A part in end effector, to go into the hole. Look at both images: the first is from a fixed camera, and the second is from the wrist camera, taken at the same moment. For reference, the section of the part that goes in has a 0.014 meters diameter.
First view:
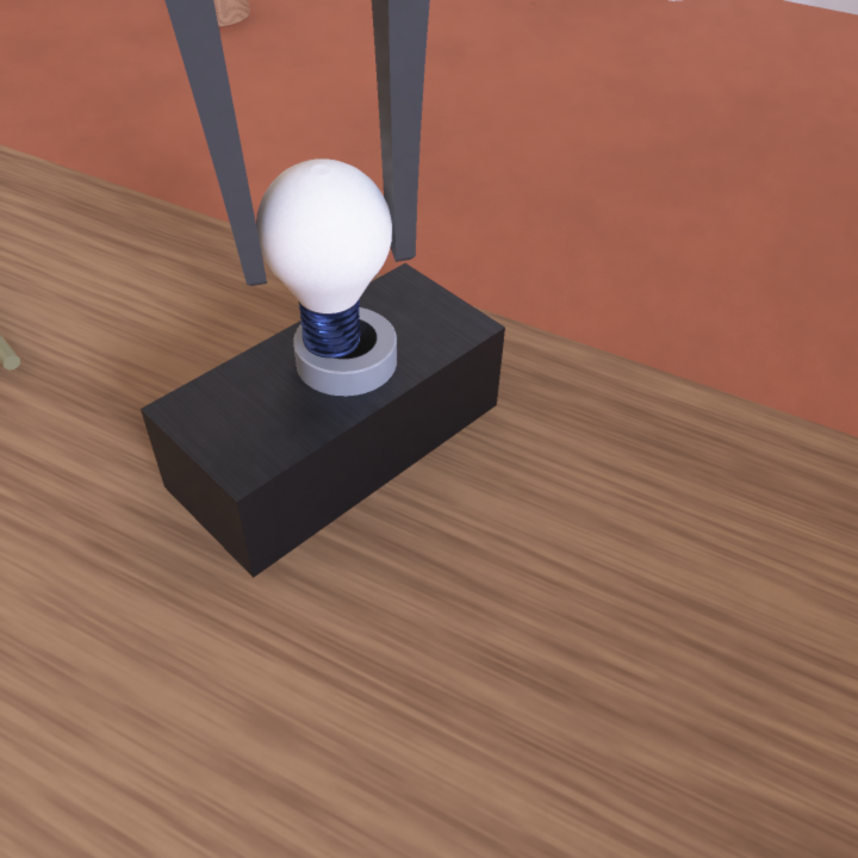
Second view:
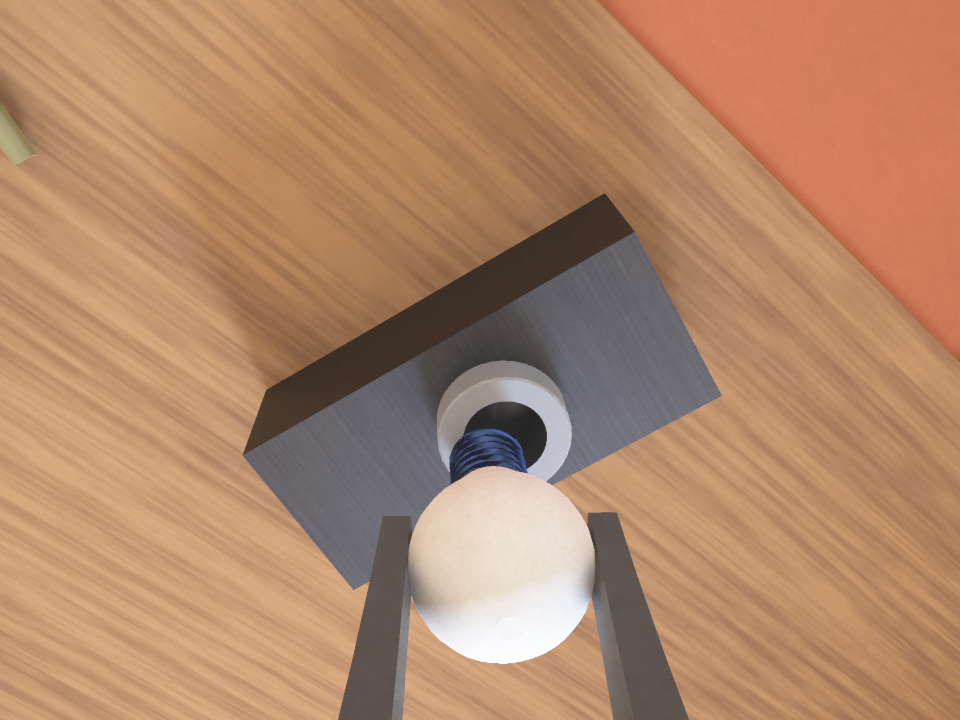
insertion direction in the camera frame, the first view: [-0.02, 0.69, 0.73]
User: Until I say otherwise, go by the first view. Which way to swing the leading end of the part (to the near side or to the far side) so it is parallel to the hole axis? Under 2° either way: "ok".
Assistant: ok
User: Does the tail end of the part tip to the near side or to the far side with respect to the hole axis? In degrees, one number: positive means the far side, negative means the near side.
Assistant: -1
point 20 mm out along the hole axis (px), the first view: (340,270)
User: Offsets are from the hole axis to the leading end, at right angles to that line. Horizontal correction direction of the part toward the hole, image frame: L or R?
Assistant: R
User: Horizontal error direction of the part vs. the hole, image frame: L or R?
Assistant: L
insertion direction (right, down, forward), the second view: [-0.06, -0.41, 0.91]
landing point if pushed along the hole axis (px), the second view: (485,452)
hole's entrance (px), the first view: (345,337)
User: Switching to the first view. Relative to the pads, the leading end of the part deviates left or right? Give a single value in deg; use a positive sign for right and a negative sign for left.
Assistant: -3
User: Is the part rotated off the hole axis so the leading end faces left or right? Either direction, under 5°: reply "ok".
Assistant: ok
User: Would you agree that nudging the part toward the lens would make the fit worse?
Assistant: Yes
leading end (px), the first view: (331,340)
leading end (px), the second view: (486,458)
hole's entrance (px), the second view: (505,439)
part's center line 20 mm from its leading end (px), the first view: (327,271)
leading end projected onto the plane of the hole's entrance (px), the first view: (332,347)
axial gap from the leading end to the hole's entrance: 2.2 mm
